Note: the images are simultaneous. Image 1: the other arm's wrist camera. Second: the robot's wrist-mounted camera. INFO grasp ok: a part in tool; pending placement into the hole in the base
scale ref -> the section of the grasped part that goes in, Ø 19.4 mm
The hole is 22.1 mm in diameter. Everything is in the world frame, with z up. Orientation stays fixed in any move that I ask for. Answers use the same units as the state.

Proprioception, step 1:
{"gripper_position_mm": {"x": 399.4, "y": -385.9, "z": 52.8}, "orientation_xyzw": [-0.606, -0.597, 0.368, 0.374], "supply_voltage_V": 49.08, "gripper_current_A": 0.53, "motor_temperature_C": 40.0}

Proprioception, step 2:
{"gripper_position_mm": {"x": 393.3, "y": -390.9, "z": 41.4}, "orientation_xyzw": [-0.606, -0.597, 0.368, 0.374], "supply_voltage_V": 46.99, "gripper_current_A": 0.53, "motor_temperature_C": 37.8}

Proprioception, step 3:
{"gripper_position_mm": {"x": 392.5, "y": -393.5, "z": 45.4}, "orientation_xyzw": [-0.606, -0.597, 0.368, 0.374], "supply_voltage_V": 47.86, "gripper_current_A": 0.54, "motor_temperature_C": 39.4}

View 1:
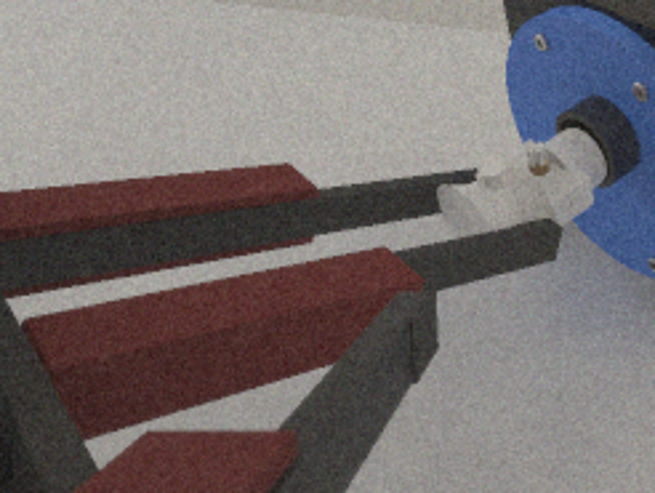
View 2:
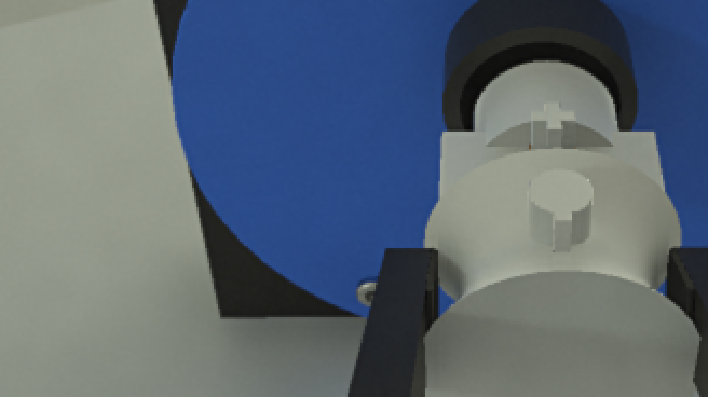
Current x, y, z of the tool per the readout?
{"x": 392.5, "y": -393.5, "z": 45.4}

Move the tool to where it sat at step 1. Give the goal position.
{"x": 399.4, "y": -385.9, "z": 52.8}

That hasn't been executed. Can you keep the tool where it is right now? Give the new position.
{"x": 392.5, "y": -393.5, "z": 45.4}

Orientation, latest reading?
[-0.606, -0.597, 0.368, 0.374]
